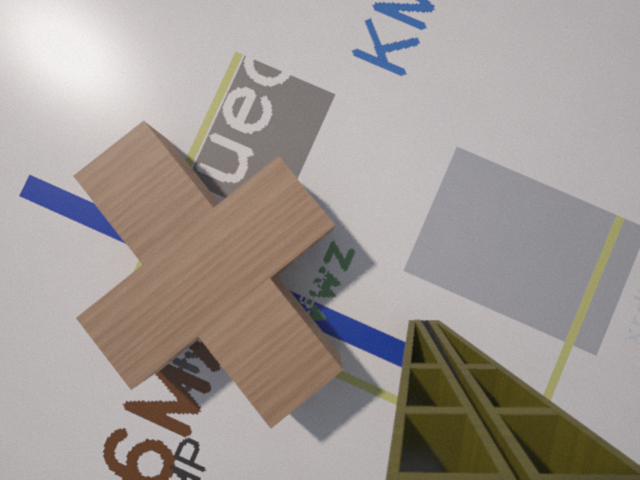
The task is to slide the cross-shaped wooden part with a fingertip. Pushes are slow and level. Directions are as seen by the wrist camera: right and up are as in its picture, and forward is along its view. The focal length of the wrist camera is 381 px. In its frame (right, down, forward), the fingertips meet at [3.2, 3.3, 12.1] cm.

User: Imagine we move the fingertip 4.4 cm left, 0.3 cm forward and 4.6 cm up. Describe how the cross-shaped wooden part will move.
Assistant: It slides, and turns counterclockwise by about 25° (seen from above).

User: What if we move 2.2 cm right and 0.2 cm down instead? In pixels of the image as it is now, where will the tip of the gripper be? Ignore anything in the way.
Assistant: [491, 349]

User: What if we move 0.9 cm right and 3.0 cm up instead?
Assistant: [451, 251]

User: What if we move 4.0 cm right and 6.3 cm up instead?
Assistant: [549, 145]
